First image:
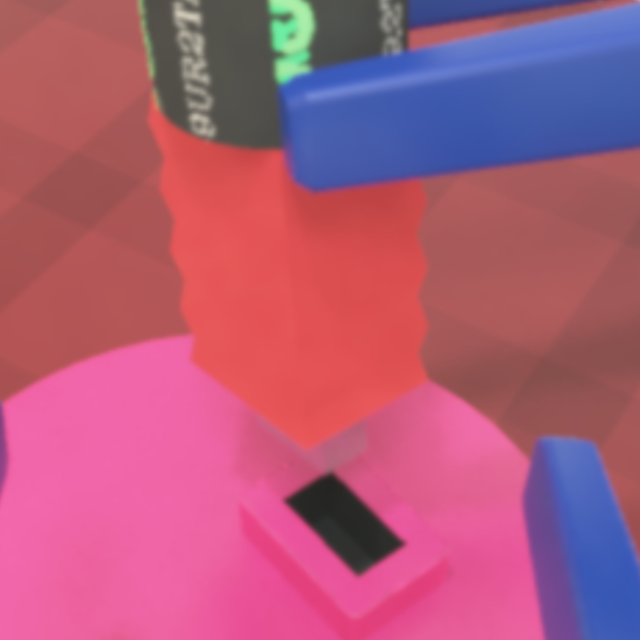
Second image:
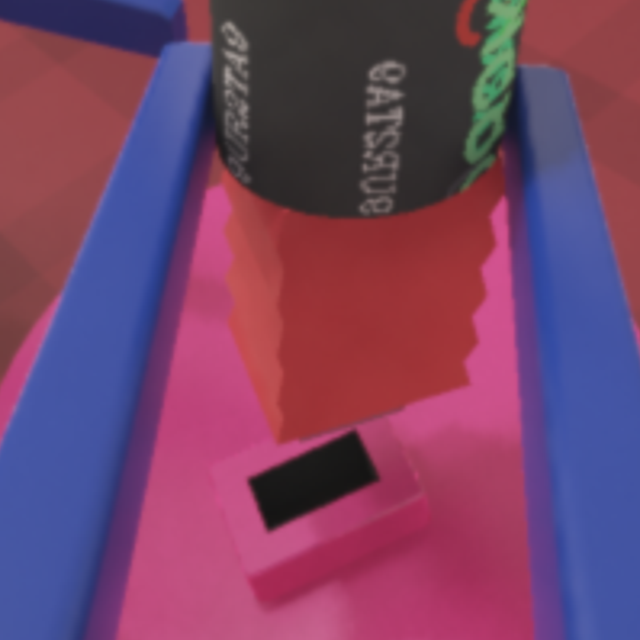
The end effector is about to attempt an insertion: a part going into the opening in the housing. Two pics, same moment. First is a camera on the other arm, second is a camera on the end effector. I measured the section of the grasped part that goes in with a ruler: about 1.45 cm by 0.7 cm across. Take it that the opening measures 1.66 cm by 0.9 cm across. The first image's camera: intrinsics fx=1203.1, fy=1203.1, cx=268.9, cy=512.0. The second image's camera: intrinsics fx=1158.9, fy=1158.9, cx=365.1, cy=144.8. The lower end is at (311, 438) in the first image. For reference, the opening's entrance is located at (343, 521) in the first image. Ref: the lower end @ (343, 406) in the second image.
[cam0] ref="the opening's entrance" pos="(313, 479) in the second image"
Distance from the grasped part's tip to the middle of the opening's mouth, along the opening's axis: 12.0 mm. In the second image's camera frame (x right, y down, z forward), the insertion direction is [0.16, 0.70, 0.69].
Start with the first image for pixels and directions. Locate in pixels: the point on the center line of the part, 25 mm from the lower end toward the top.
(297, 277)
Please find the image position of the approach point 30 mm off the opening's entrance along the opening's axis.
(356, 375)
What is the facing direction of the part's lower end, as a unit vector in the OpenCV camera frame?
[0.09, 0.73, 0.68]
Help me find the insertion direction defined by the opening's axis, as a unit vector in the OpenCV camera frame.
[0.00, 0.58, 0.81]
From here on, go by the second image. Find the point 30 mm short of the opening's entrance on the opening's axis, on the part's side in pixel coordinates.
(264, 350)
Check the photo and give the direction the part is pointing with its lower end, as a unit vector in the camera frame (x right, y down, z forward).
[-0.05, 0.74, 0.67]
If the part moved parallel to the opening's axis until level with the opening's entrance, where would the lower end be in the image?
(358, 454)
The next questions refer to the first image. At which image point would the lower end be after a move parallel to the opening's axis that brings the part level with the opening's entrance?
(309, 492)
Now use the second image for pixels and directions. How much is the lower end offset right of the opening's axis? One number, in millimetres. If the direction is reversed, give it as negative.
6.9
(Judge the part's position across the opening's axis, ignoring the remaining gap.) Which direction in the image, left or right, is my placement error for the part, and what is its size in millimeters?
Right, 6.9 mm
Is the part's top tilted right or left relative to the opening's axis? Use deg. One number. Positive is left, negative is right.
-12
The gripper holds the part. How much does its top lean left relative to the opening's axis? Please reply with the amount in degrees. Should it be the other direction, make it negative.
-12
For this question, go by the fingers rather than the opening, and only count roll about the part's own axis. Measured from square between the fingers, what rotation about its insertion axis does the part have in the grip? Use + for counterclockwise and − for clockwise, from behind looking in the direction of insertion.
25°
